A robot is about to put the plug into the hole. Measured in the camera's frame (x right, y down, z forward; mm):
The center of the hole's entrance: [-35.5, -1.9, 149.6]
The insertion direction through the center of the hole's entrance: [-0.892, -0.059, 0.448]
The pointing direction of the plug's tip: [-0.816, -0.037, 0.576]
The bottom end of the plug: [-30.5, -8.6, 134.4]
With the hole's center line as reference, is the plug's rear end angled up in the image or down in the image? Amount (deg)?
up, 1°

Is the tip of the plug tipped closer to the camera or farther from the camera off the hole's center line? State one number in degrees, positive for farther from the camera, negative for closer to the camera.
9

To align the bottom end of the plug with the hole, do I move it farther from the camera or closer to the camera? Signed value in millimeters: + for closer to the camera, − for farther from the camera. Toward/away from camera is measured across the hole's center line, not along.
-11.3

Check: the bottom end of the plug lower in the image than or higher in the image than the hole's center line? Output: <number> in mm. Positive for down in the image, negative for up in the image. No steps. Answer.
-7.3
